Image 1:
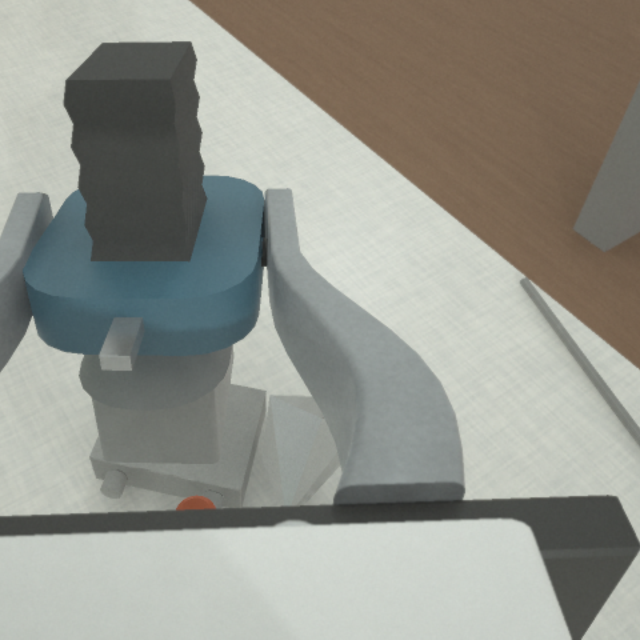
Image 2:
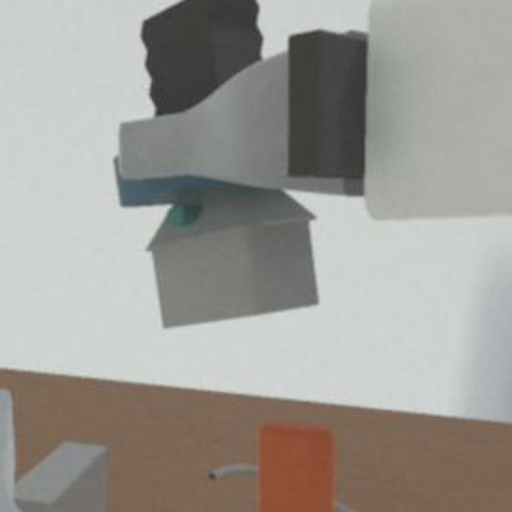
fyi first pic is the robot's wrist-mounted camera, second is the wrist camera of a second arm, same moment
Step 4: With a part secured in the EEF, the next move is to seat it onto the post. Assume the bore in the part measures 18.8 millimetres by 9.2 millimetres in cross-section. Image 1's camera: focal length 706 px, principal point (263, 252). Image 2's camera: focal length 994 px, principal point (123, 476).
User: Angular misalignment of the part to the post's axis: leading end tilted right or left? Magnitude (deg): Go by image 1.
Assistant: 1° right
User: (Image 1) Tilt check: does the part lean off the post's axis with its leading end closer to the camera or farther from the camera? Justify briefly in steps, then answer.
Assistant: Leading end at (174, 403)
50 mm back along its center line: (143, 148)
If it were straight, that would be at (149, 170)
The difference has a component of 26.0 px farther from the camera
At about 3.6 px/mm, that's 26.0 / 3.6 = 7.2 mm
Its back end leans asin(7.2 / 50) = 8° that way, so its leading end points closer to the camera
So: Closer
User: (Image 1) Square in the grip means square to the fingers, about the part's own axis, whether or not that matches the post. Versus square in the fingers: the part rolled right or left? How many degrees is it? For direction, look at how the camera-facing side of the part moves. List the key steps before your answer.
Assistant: Across its leading end, its midline runs from (121, 402) to (227, 404)
Square in the fingers, that would run from (120, 406) to (227, 400)
So it's rolled about 6° left
So: 6° left
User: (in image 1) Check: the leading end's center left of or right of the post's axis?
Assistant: Left
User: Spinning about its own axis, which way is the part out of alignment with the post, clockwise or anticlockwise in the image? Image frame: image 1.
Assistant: It's out clockwise.
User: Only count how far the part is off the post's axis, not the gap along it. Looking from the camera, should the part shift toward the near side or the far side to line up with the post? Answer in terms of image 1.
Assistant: Near side
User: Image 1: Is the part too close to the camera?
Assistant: No.
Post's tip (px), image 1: (194, 533)
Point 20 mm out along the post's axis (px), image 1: (188, 471)
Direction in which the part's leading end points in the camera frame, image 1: [0.03, 0.86, 0.51]
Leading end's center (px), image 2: (239, 317)
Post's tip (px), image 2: (295, 426)
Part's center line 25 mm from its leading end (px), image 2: (222, 197)
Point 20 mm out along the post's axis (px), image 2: (296, 331)
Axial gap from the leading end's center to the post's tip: 22.7 mm
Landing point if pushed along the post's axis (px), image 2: (239, 421)
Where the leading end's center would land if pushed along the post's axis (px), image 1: (181, 475)
